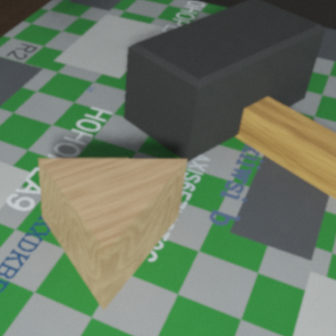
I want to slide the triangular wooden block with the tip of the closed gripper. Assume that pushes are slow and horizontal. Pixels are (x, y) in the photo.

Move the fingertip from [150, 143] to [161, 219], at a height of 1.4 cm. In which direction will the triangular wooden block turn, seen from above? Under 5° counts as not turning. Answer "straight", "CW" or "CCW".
CW
